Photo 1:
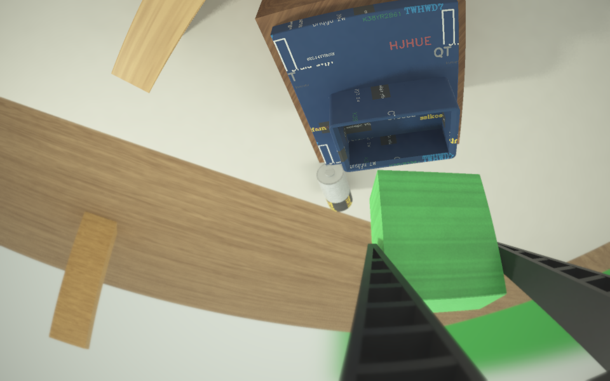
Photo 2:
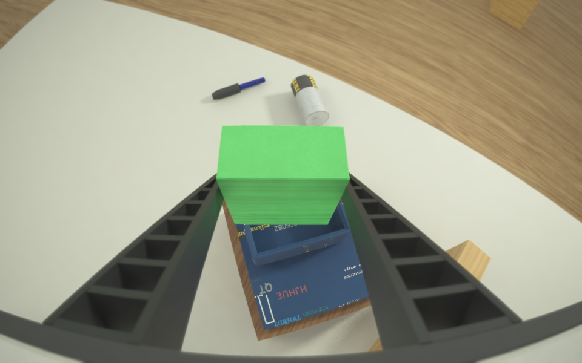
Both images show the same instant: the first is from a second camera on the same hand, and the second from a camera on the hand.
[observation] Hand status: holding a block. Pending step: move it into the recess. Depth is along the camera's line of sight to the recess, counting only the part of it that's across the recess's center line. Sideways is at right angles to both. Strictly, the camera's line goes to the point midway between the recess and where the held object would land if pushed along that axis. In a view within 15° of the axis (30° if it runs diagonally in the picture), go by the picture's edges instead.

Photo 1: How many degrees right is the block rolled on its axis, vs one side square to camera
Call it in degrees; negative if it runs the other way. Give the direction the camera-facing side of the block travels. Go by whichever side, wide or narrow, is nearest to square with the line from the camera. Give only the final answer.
22
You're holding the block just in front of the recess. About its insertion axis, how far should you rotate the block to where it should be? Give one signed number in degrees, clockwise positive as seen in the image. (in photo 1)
-16°
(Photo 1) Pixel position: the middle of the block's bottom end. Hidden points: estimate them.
(423, 186)
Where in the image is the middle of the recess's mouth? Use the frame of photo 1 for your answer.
(397, 142)
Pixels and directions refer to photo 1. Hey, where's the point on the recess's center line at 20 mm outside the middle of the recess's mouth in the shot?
(403, 176)
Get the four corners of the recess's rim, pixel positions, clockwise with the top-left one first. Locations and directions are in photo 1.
(337, 130), (452, 113), (449, 155), (349, 168)
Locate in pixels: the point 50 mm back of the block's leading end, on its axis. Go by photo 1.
(439, 299)
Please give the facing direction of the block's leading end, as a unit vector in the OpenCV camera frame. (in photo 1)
[0.05, -0.84, 0.54]
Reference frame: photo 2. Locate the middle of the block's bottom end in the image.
(281, 204)
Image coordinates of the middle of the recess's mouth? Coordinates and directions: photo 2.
(294, 216)
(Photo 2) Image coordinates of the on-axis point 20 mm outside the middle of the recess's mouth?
(296, 204)
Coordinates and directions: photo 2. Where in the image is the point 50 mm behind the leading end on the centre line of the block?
(283, 154)
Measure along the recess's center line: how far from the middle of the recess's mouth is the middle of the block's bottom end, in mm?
27 mm
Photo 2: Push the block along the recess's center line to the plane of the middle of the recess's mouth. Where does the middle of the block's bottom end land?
(280, 220)
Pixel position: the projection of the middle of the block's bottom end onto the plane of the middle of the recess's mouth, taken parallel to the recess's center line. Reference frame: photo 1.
(414, 140)
